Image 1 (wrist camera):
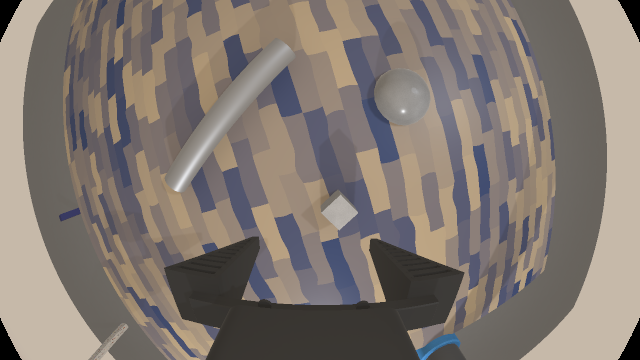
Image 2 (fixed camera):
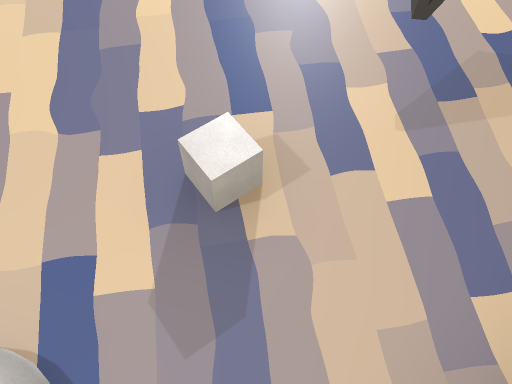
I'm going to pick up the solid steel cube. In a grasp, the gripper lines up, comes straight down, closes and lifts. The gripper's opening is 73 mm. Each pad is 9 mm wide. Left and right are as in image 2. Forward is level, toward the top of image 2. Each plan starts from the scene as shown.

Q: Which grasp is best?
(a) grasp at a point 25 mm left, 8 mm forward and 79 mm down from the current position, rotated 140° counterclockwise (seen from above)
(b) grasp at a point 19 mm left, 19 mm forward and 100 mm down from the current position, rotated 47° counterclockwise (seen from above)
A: (b)

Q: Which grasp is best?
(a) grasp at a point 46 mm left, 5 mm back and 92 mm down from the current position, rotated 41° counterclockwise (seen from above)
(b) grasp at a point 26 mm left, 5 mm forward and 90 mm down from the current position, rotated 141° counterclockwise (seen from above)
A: (b)

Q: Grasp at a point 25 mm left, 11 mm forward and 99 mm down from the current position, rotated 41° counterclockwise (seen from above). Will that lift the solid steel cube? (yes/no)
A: yes

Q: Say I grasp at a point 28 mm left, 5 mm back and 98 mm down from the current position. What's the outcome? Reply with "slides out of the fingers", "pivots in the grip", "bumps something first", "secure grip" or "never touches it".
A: slides out of the fingers

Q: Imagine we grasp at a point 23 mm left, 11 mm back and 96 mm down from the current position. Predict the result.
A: A finger catches its edge, and pushes it aside.

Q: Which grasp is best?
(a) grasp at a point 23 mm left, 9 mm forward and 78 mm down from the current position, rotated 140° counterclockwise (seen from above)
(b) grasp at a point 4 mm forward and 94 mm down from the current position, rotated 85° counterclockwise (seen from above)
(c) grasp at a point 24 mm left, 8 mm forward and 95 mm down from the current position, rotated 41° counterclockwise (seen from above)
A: (c)

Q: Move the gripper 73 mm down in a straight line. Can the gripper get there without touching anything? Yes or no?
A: Yes

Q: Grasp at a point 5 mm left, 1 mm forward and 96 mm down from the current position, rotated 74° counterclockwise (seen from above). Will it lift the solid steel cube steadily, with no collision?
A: No

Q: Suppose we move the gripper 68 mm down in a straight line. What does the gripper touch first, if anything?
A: Nothing
